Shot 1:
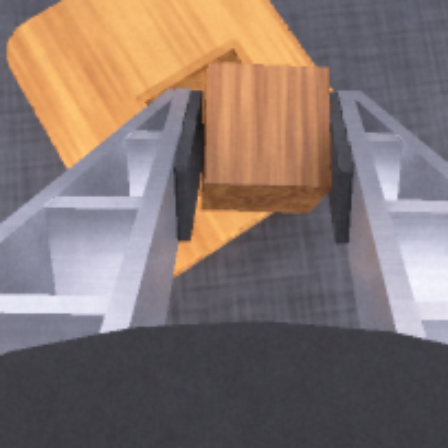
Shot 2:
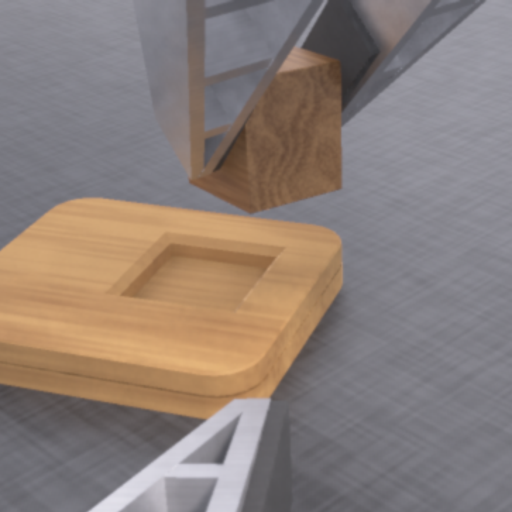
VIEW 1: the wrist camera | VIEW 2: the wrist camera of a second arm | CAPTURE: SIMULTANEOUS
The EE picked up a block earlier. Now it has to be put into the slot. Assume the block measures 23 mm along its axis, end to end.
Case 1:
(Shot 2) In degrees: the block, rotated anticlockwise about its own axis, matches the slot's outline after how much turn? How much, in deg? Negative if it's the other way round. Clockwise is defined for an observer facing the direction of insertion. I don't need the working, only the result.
34
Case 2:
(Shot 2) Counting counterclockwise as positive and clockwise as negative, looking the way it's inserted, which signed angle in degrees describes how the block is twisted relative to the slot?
-34°
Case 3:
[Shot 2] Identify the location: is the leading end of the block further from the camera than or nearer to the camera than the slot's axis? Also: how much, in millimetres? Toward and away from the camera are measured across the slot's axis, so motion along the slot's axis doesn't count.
7 mm nearer
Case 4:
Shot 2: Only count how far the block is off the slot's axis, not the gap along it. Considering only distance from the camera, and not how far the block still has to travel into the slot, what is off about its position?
It is too close to the camera
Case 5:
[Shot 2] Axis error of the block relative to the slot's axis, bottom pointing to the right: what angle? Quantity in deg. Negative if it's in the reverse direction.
-2
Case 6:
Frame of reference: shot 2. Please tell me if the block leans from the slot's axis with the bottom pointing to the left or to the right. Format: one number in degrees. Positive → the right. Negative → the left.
-2
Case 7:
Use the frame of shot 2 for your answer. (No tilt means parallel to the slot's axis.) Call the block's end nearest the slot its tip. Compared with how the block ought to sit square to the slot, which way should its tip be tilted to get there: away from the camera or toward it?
Away from the camera
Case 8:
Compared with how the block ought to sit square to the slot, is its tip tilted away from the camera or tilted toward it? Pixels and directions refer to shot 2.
Toward it
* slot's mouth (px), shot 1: x=216, y=115
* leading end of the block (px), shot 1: x=255, y=158
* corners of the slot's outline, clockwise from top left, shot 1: x=143, y=99, x=233, y=45, x=290, y=131, x=199, y=189
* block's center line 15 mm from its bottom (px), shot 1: x=263, y=136
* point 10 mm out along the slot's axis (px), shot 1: x=215, y=103
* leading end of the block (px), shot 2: x=265, y=186
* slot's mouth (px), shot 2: x=198, y=269
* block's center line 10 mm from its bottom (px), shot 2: x=262, y=131
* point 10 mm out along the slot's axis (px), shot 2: x=192, y=222
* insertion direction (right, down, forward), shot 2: [0.01, 0.83, 0.56]
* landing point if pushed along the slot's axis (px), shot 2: x=272, y=281
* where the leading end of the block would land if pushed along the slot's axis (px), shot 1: x=253, y=176
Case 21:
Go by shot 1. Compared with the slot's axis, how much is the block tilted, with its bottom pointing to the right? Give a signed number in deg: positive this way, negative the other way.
-4
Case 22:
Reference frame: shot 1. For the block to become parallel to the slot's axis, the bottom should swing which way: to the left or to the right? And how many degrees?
4° right
